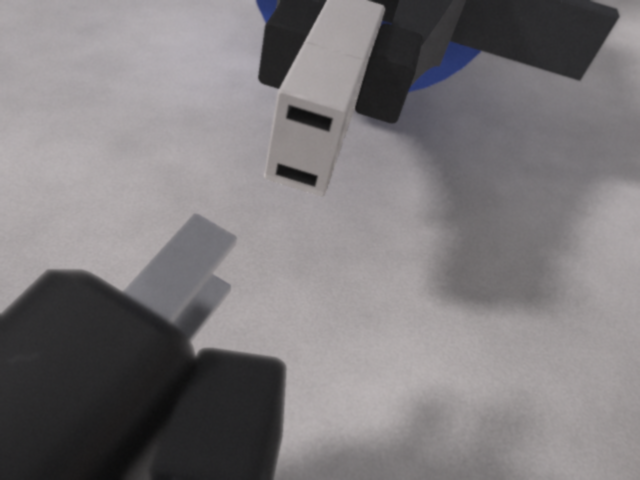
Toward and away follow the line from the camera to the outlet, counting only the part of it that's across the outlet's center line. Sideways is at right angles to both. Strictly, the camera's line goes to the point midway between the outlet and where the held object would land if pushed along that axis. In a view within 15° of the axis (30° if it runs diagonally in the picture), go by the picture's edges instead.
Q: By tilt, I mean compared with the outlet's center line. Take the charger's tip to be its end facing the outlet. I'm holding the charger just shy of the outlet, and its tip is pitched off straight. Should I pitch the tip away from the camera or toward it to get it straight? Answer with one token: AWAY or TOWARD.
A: AWAY
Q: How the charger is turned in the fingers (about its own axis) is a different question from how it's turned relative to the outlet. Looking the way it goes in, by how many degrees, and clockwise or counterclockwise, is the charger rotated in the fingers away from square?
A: It's rotated 9.9° clockwise away from square.
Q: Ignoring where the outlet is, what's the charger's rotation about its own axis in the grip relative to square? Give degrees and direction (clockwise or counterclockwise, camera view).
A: 9.9° clockwise
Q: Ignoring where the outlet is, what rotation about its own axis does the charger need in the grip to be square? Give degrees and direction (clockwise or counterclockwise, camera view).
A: 9.9° counterclockwise
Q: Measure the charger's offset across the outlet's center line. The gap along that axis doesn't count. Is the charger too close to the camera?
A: Yes.
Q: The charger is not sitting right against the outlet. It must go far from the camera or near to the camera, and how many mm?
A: Far from the camera, by 1 mm.
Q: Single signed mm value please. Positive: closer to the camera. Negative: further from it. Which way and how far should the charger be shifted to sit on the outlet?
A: -1
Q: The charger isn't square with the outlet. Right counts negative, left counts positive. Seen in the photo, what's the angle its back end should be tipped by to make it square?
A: -12.4°
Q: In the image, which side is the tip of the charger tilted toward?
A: Right
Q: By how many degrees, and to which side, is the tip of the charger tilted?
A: 12.4° to the right
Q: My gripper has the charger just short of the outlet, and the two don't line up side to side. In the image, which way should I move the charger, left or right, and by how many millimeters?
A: Right, 5 mm
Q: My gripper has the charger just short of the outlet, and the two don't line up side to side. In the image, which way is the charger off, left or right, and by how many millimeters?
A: Left, 5 mm
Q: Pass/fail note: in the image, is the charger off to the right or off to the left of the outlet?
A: Off to the left
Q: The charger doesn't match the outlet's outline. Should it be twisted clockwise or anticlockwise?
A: anticlockwise
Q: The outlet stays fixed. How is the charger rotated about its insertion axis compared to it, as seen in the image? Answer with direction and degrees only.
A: clockwise 2.5 degrees
